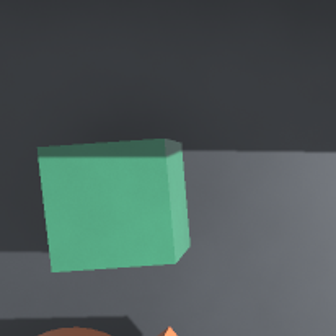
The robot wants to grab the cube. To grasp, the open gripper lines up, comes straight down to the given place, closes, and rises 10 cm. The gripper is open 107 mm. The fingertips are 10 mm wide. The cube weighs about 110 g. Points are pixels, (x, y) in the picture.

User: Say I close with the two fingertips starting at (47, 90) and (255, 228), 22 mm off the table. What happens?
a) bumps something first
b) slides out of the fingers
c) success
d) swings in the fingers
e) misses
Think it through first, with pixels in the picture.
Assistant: Way in: clear.
The fingers overlap it by 27 mm from their tips.
They meet a corner or a slope.
That's too steep for friction to hold.
Answer: b
